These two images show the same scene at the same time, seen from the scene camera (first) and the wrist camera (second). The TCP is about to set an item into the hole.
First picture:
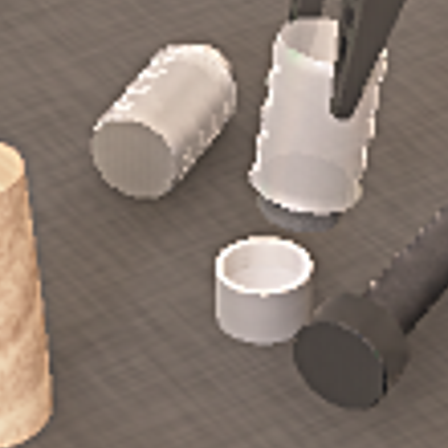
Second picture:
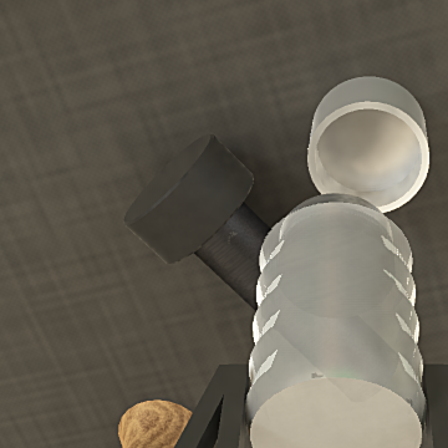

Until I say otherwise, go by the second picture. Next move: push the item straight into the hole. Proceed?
No. Tilt the item's back end 2° to the left and 11° nearer to the camera, pivoting on its leading end. Shift the item 6 mm to the right and 8 mm nearer to the camera. Then push it straight in.
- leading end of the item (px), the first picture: (299, 212)
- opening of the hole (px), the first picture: (263, 265)
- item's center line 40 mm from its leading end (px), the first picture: (327, 71)
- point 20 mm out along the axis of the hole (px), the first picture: (263, 201)
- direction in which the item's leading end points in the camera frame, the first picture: [-0.18, 0.87, 0.46]
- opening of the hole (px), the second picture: (368, 159)
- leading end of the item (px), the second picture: (335, 236)
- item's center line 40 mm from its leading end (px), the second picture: (335, 395)
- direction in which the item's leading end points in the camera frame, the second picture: [0.00, -0.63, 0.78]
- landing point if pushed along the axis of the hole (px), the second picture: (339, 194)
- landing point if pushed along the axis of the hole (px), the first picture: (299, 272)
